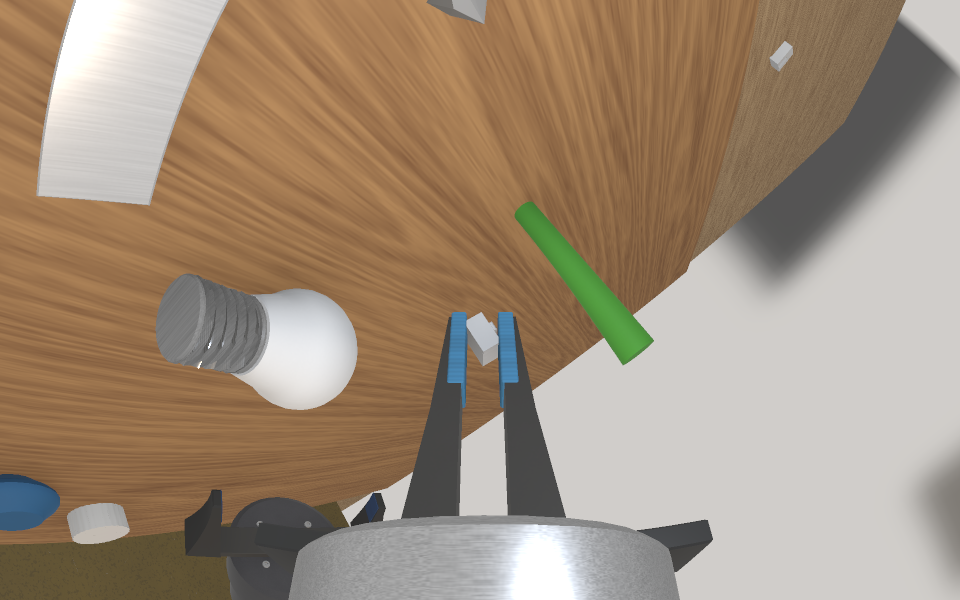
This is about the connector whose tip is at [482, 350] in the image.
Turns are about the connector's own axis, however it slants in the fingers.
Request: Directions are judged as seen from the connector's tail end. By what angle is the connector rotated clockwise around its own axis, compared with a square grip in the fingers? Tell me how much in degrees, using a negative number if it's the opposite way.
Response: -31
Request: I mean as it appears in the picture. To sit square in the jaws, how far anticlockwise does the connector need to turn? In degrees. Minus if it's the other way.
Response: -31
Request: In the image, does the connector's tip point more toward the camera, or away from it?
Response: Away
